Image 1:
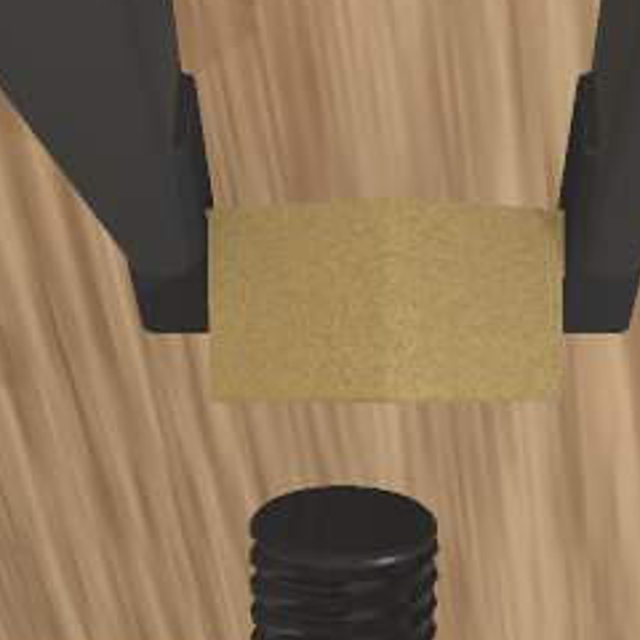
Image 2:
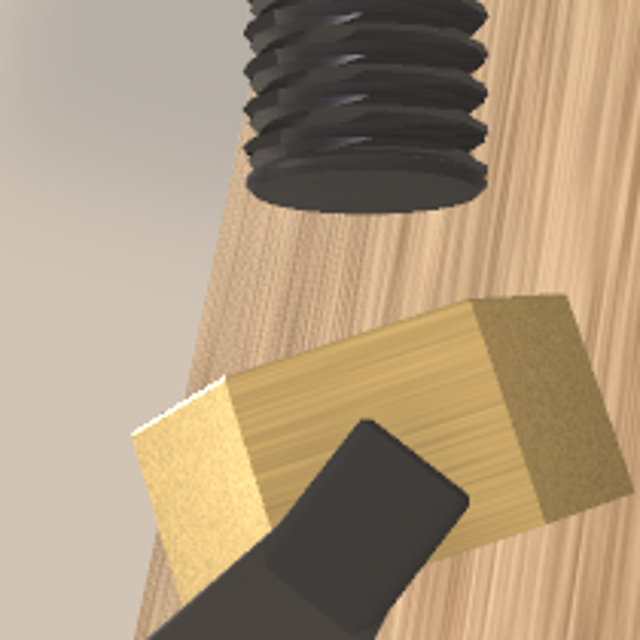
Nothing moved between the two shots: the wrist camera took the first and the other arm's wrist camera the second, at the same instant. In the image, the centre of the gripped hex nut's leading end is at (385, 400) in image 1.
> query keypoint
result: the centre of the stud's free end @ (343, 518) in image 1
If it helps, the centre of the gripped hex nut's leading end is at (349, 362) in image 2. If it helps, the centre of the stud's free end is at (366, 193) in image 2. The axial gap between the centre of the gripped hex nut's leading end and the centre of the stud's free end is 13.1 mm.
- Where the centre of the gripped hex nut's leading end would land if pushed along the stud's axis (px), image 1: (383, 524)
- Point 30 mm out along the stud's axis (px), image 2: (366, 576)
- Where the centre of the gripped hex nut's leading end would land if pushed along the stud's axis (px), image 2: (349, 203)
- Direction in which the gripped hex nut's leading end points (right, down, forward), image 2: [-0.31, -0.94, 0.16]
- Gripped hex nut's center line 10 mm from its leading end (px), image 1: (385, 295)

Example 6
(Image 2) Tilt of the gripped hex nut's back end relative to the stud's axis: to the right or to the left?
Right

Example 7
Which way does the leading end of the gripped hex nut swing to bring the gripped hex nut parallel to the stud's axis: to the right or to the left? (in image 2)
Right

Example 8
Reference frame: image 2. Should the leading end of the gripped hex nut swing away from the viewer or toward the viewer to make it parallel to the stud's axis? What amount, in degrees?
1° toward

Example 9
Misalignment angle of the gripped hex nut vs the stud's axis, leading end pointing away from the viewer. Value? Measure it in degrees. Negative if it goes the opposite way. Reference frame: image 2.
1

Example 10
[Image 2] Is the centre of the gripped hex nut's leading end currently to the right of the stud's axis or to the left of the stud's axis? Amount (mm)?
1.4 mm left

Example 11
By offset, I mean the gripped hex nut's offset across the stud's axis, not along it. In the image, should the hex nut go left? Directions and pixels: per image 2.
No

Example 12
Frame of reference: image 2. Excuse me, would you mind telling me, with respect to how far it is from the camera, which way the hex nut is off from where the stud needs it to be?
Too far from the camera
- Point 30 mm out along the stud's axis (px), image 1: (345, 221)

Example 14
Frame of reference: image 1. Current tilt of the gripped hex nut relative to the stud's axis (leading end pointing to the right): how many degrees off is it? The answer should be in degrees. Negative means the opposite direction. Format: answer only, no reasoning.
1
